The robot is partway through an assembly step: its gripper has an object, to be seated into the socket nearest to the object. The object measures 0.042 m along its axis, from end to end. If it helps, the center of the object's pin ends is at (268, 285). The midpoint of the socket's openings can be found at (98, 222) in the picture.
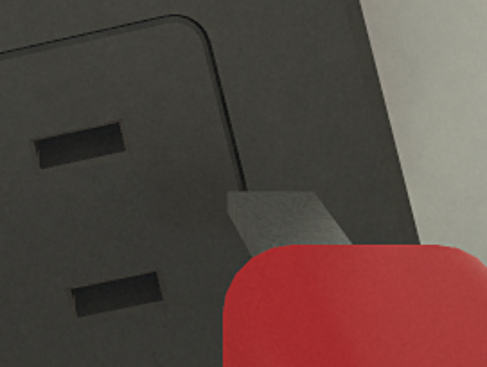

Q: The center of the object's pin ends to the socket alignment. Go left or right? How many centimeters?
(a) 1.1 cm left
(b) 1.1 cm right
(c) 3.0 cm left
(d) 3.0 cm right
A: a
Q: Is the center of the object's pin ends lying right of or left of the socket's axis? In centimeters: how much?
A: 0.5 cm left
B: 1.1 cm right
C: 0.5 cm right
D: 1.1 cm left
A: B
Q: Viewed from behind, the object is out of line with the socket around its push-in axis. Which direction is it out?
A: Clockwise
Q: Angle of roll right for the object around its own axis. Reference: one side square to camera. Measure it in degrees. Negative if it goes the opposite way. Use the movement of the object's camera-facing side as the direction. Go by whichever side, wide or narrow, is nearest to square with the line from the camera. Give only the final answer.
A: 29
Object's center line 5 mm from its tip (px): (292, 328)
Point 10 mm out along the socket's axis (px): (111, 297)
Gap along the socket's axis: 0.8 cm
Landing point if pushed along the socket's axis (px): (242, 223)
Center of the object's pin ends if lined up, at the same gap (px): (109, 284)
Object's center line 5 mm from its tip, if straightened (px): (287, 329)
